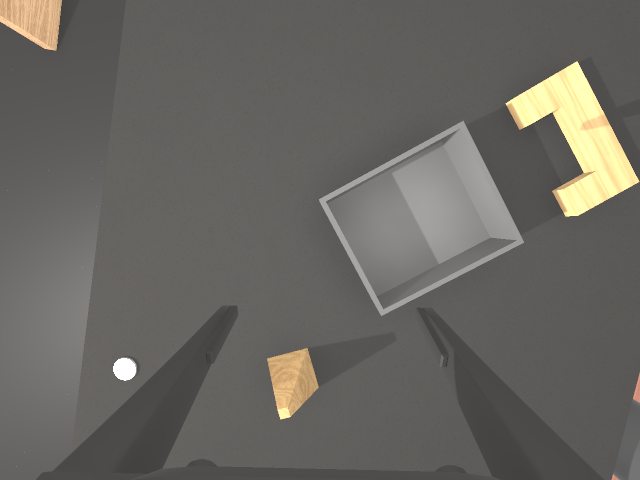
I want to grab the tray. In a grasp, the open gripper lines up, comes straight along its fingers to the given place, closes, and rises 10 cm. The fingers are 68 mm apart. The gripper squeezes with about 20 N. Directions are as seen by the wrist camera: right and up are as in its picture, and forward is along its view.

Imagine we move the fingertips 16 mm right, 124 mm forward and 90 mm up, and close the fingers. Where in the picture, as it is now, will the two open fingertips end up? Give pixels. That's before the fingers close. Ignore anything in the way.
(300, 163) and (384, 163)

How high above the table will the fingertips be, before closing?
26 mm

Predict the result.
A finger hits the tray on the way in.

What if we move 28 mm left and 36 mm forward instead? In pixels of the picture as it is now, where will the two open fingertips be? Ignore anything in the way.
(204, 292) and (336, 294)

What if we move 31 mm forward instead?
(256, 294) and (394, 295)
